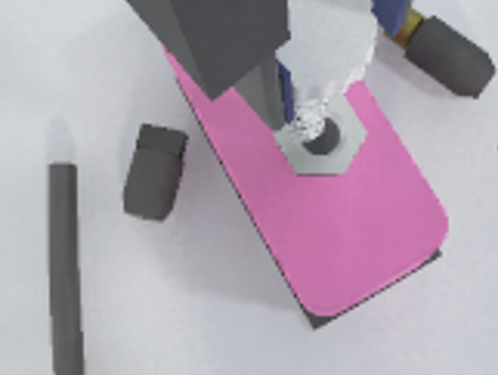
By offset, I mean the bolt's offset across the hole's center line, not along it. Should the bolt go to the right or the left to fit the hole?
It should go to the right.

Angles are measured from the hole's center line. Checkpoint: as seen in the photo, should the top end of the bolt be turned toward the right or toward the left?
left
